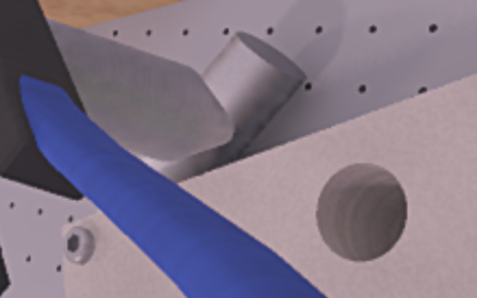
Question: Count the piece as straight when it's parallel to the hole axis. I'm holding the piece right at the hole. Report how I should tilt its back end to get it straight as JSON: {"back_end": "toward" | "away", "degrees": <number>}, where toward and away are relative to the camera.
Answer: {"back_end": "toward", "degrees": 4}

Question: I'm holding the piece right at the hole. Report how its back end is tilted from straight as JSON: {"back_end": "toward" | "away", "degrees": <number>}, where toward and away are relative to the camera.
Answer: {"back_end": "away", "degrees": 4}

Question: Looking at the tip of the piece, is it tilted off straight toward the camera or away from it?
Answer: Toward

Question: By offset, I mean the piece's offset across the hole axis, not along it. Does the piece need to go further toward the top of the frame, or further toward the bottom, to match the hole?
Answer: Further toward the bottom

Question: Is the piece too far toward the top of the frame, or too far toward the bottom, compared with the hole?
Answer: Too far toward the top

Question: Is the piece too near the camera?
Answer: No

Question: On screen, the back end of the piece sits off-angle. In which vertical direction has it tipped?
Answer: Down

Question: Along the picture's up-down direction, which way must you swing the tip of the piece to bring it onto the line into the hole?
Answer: Downward
